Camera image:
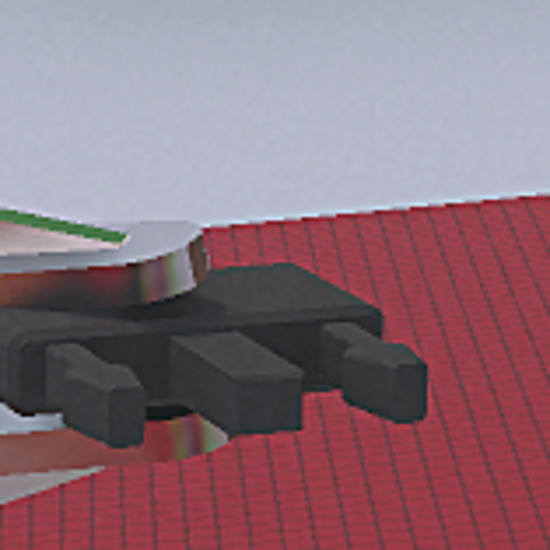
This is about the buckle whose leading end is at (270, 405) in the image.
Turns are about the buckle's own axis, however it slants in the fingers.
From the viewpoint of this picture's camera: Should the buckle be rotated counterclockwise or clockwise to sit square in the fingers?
counterclockwise

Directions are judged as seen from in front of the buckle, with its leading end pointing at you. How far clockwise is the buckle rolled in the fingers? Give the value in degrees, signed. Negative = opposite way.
+13

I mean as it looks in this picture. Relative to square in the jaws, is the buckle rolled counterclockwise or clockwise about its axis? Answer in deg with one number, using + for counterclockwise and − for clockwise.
-13
